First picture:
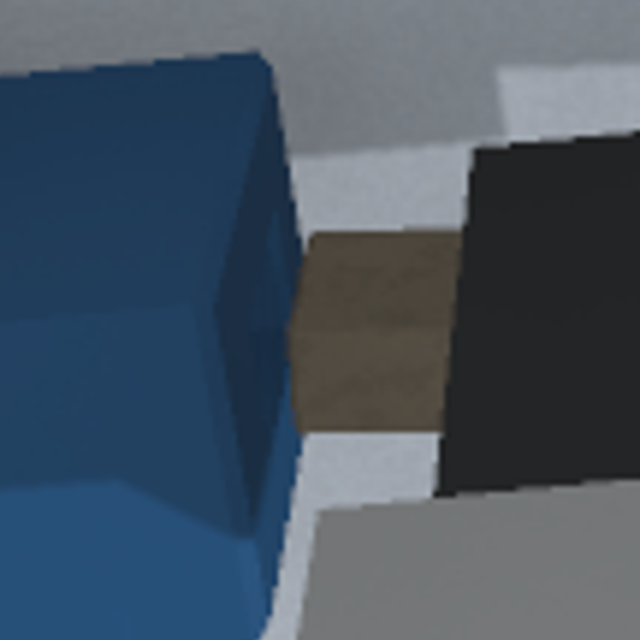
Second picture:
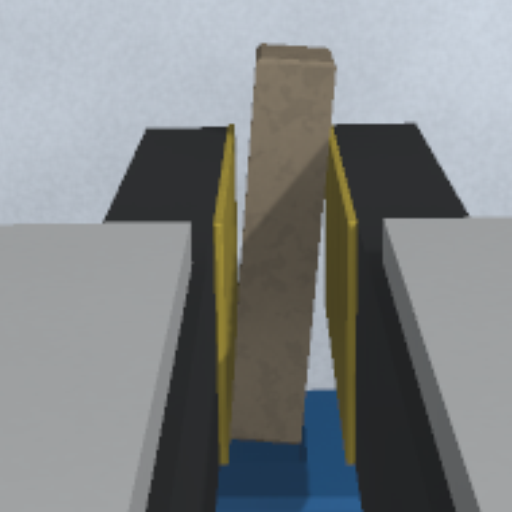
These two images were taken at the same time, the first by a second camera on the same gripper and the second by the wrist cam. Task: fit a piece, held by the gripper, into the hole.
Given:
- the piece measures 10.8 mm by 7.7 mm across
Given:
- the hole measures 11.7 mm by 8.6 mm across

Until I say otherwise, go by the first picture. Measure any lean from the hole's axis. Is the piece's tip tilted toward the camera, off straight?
Yes.

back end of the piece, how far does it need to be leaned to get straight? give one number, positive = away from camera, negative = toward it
-3°

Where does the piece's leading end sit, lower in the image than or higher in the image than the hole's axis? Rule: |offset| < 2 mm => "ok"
ok

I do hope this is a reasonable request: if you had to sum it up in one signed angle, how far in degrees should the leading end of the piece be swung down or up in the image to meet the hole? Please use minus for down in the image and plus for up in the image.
-4°

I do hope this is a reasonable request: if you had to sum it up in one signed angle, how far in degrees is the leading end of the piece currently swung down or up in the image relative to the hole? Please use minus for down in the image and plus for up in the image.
+4°

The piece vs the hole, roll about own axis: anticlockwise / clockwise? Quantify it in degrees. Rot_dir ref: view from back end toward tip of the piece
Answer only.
0°

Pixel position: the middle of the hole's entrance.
(273, 326)

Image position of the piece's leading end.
(299, 330)

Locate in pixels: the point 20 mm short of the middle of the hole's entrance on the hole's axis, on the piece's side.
(576, 298)

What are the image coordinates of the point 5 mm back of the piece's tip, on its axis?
(375, 329)

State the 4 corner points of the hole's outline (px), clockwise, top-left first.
(275, 218), (294, 327), (271, 440), (251, 326)

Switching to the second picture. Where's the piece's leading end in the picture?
(264, 422)

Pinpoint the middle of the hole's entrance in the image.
(260, 435)

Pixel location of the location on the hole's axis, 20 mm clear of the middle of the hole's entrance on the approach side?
(257, 263)

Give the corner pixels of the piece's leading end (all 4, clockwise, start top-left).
(234, 401), (294, 406), (296, 444), (231, 439)

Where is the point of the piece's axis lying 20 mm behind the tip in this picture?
(278, 248)

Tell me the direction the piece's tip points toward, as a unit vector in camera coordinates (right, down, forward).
[-0.06, 0.95, 0.31]

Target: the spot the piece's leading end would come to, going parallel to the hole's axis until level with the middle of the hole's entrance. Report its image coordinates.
(264, 436)

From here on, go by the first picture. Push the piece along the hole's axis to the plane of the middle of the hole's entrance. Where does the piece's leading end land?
(274, 332)
